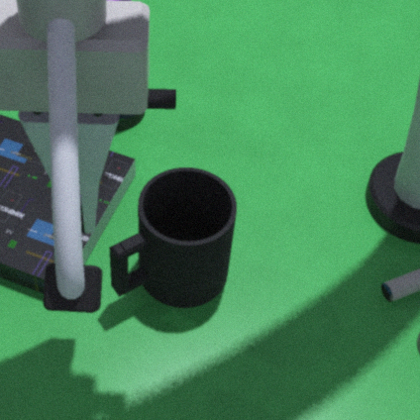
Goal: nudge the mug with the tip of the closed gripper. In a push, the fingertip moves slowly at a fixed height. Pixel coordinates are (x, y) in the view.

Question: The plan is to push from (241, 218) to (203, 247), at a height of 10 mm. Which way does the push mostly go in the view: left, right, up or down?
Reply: left

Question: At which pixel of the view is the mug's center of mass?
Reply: (178, 246)

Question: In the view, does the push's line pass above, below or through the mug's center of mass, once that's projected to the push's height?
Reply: Through it

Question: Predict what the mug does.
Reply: It slides along with almost no turn.
